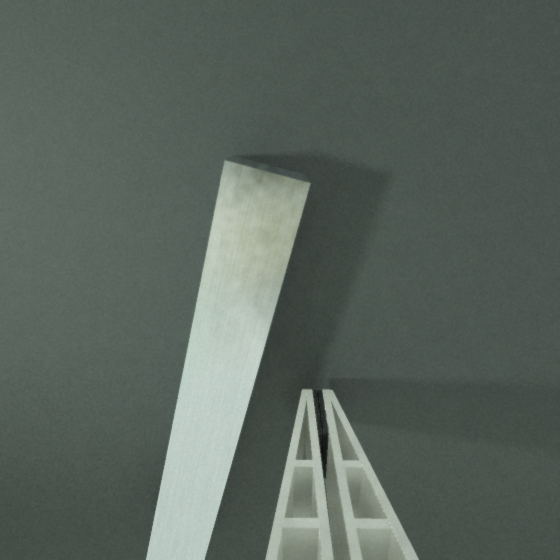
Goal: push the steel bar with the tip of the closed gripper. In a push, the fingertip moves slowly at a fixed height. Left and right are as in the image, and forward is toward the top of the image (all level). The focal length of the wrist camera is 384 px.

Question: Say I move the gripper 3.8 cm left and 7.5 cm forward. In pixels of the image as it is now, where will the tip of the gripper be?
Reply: (150, 122)

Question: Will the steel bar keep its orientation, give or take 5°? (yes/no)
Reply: no
